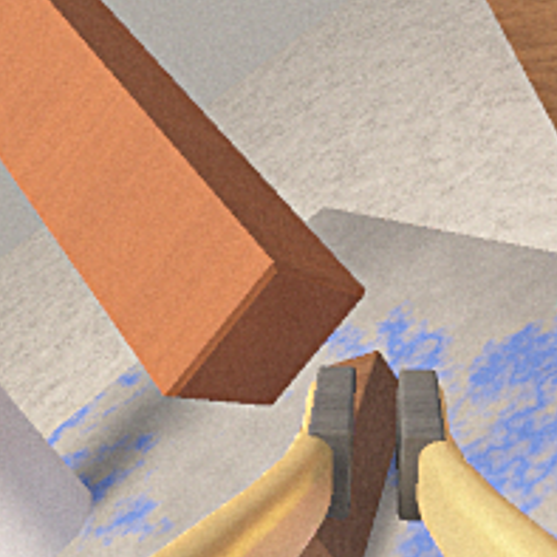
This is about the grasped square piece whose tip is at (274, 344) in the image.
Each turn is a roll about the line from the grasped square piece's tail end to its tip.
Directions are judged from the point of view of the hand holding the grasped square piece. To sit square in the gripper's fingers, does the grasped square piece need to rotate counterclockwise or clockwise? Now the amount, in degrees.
19° clockwise

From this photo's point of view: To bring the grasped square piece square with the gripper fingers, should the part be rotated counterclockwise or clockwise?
counterclockwise

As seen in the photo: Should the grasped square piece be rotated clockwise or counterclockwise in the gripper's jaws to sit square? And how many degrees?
19° counterclockwise
